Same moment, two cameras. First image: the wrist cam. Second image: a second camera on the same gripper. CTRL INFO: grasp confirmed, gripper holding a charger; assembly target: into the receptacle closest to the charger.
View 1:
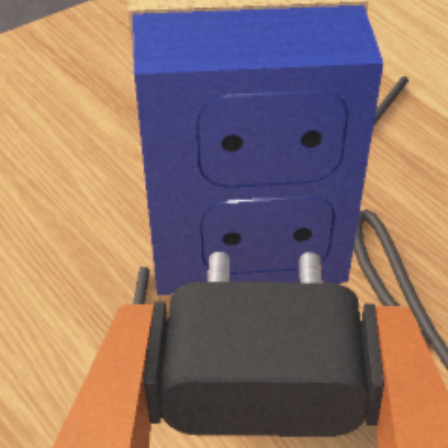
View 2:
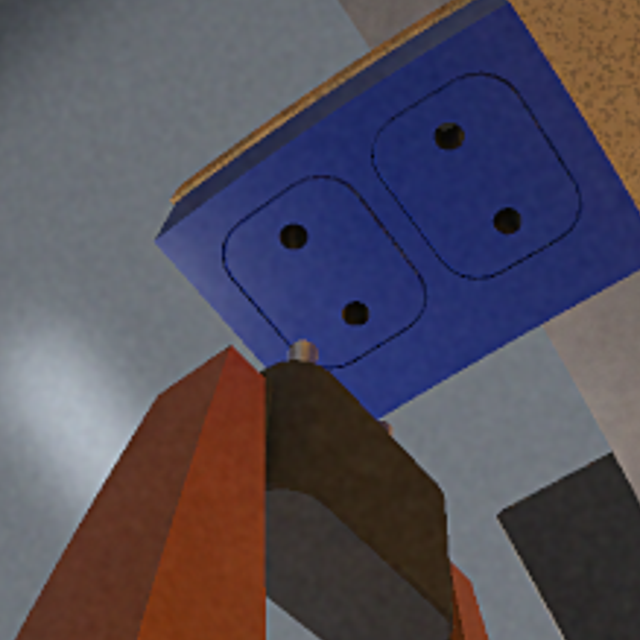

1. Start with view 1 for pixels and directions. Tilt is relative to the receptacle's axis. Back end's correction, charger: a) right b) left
a
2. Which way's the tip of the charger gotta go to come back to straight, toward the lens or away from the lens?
Toward
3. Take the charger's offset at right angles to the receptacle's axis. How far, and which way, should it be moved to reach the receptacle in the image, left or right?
5.8 mm right
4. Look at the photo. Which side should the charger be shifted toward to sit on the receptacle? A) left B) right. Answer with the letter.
B
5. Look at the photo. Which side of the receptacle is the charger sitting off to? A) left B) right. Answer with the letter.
A
